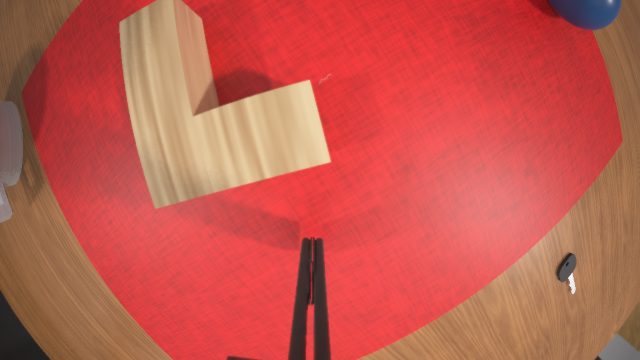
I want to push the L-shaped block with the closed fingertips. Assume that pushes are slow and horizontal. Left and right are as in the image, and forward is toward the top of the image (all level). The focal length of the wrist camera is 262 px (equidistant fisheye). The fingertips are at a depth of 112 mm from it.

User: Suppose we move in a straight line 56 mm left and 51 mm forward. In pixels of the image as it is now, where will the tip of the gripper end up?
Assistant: [182, 136]

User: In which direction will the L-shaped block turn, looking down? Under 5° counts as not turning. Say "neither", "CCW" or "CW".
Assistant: CW

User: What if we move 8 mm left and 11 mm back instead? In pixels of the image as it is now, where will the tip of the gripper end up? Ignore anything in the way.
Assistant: [295, 273]

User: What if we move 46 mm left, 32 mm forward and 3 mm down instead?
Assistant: [206, 179]

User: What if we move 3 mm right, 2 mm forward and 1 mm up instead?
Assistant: [318, 249]

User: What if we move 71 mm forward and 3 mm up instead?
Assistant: [311, 82]
